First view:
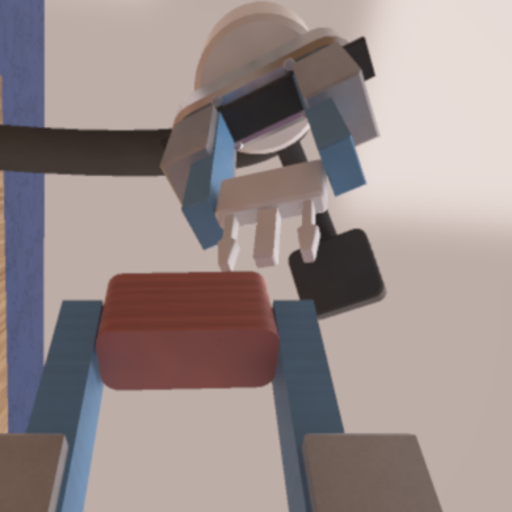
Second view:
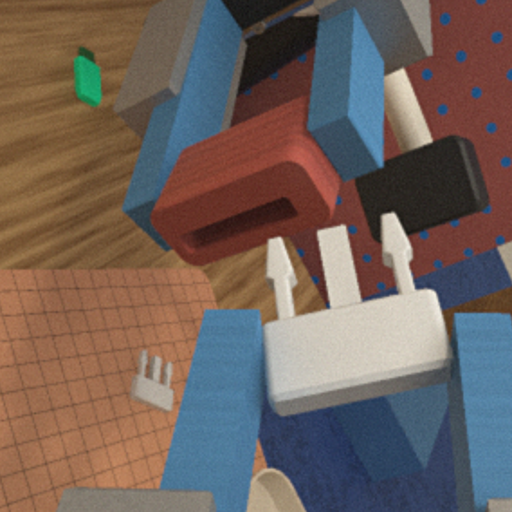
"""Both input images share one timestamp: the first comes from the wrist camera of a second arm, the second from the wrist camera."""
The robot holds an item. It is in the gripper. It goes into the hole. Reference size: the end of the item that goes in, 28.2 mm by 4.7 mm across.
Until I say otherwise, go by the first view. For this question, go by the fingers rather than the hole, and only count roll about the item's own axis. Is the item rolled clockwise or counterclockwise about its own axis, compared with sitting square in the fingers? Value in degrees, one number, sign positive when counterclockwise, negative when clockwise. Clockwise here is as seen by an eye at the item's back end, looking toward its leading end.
7
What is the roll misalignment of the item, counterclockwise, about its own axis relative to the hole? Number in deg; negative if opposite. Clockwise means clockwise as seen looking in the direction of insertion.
-20
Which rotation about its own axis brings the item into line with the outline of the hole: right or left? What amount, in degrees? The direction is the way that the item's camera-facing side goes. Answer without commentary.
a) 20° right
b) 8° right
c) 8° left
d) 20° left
a
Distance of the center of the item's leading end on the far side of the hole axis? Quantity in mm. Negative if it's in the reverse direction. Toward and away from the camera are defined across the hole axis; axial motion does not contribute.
-1
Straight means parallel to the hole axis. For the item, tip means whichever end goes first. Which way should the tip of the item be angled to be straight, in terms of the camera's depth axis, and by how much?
Toward the camera, 14°
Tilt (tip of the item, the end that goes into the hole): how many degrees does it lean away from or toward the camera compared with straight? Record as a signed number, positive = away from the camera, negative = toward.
14°
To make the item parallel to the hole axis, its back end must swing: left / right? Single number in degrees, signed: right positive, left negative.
-12
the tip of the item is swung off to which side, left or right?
left
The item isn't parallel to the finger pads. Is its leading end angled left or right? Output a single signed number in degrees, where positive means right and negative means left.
-11
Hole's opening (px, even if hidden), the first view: (179, 294)
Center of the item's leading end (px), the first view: (265, 262)
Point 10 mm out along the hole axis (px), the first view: (179, 273)
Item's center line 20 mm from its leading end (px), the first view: (269, 211)
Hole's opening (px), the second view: (236, 226)
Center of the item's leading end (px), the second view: (332, 233)
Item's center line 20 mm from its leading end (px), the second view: (348, 316)
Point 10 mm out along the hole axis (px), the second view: (225, 257)
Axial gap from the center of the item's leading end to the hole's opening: 8 mm
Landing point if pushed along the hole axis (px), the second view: (338, 207)
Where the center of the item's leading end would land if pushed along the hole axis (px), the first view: (269, 279)
